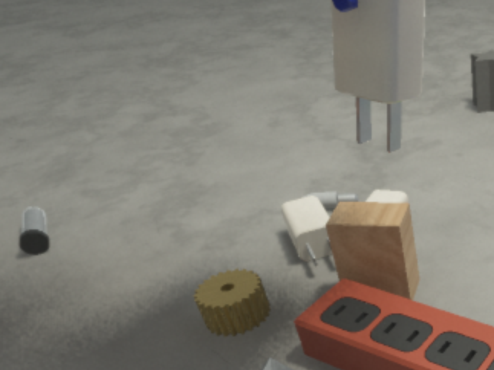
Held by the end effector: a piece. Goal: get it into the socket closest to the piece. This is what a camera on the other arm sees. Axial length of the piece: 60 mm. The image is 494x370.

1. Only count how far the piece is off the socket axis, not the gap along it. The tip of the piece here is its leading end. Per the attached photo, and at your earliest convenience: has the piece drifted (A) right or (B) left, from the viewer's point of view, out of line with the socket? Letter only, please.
A

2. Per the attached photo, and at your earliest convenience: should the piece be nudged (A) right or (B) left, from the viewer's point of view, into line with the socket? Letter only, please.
B

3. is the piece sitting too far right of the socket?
yes

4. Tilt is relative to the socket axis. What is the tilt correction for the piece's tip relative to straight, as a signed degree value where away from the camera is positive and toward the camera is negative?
+3.7°

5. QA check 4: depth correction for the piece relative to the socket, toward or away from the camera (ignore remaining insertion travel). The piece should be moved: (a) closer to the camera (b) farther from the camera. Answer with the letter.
b

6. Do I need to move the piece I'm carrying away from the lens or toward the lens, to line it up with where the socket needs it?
I need to move it away from the lens.

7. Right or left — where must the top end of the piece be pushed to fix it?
It must be pushed to the left.
